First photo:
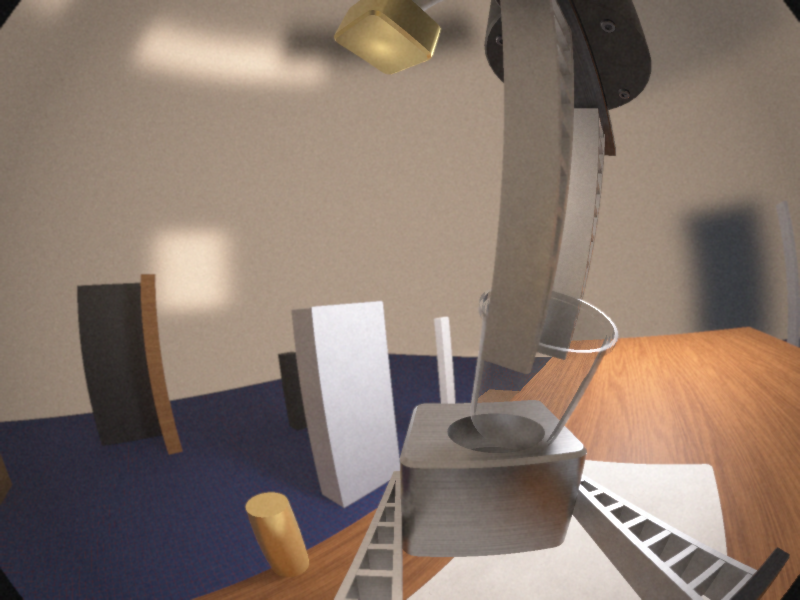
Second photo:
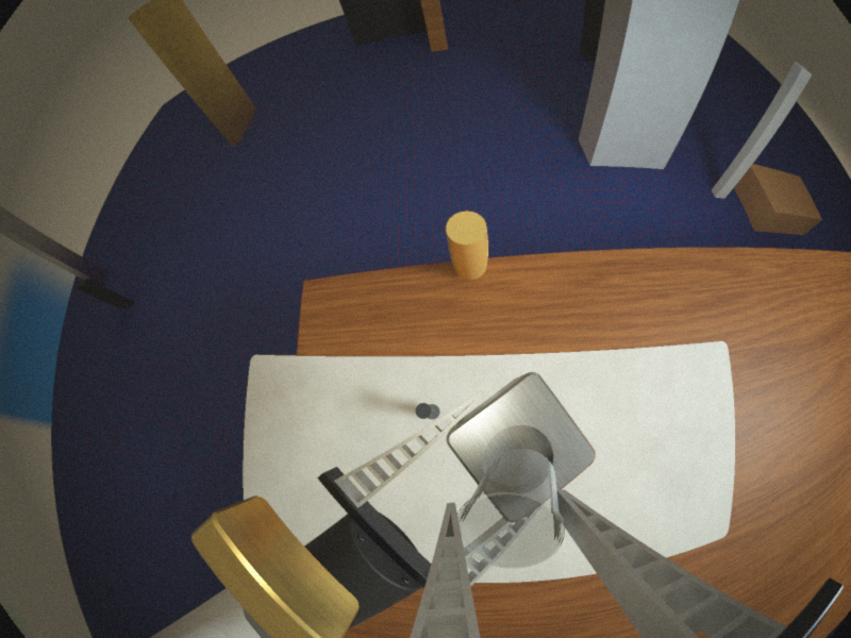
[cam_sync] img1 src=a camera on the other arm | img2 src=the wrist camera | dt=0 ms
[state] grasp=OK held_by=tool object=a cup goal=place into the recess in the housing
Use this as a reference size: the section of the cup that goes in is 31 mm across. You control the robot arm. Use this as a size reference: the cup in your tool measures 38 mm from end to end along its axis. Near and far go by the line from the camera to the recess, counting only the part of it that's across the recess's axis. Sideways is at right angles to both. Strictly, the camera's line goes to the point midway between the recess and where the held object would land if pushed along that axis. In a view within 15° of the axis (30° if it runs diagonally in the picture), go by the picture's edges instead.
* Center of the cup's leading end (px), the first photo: (516, 415)
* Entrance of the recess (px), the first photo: (496, 430)
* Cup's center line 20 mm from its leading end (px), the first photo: (534, 366)
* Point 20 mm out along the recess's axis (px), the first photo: (499, 374)
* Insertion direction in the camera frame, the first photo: [0.02, 1.00, -0.02]
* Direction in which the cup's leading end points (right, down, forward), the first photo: [-0.06, 0.92, 0.40]
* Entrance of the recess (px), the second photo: (518, 460)
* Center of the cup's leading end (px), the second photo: (520, 477)
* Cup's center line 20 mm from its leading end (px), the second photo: (515, 504)
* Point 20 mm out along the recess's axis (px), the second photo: (526, 469)
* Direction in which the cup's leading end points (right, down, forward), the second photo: [0.35, -0.10, 0.93]
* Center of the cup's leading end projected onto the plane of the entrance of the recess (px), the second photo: (518, 474)
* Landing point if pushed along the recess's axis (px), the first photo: (514, 434)
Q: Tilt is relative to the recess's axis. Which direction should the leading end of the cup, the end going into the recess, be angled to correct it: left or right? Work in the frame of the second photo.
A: left
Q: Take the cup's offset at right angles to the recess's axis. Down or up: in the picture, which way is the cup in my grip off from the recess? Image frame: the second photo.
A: down
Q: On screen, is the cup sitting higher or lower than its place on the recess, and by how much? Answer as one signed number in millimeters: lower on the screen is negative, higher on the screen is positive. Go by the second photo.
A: -7 mm
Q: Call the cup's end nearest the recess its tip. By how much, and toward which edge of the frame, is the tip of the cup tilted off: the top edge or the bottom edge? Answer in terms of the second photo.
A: 20° toward the top edge
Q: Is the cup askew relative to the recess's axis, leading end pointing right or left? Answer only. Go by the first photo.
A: Left
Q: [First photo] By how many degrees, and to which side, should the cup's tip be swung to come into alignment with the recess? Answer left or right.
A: 12 degrees, right
